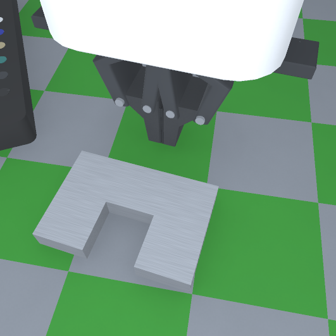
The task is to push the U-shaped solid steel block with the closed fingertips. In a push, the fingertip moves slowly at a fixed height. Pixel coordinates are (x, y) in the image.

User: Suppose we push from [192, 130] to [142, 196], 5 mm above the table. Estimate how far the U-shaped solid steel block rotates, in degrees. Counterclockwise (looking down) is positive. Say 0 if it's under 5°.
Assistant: 0
